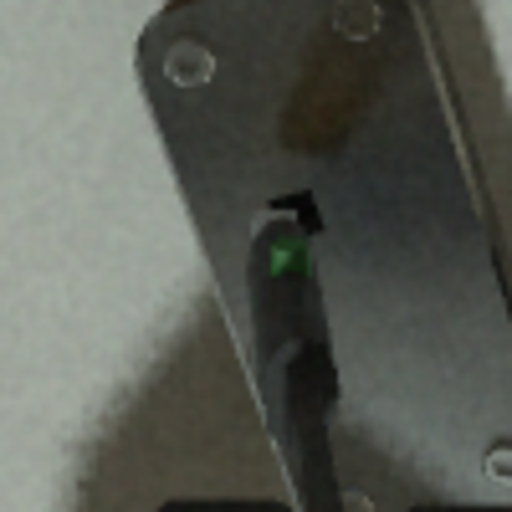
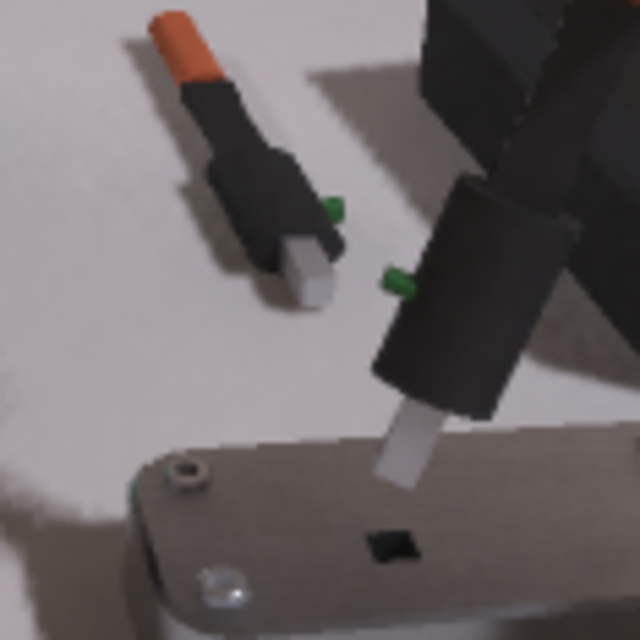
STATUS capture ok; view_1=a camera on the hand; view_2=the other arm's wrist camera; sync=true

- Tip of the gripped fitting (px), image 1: (274, 227)
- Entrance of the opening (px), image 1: (296, 215)
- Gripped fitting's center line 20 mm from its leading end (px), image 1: (293, 349)
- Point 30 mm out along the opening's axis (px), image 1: (243, 299)
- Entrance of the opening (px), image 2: (392, 546)
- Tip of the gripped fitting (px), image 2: (393, 474)
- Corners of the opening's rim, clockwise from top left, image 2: (363, 533), (409, 530), (421, 559), (375, 562)
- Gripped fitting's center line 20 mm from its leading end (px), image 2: (487, 271)
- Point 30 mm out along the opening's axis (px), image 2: (431, 255)
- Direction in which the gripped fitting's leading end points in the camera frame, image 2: [-0.34, 0.77, 0.54]
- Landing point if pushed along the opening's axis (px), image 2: (383, 550)
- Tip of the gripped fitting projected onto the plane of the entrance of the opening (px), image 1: (287, 207)
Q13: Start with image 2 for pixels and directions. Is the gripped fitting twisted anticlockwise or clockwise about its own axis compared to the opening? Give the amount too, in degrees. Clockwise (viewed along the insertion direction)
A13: Hard to tell from this view: somewhere between 41.0° clockwise and 10.0° clockwise. A closer look or another angle would help.
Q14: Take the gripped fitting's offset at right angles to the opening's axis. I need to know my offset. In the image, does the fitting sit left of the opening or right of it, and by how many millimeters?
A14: Left of it, 0.7 mm
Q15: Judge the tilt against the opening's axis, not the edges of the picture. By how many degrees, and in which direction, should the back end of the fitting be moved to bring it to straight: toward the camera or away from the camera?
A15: 13.0°, toward the camera
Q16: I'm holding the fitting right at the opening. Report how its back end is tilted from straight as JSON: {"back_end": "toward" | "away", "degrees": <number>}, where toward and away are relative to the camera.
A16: {"back_end": "away", "degrees": 13.0}
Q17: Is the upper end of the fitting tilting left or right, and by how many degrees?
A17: Right, 16.1 degrees
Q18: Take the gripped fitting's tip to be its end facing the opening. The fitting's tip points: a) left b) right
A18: a
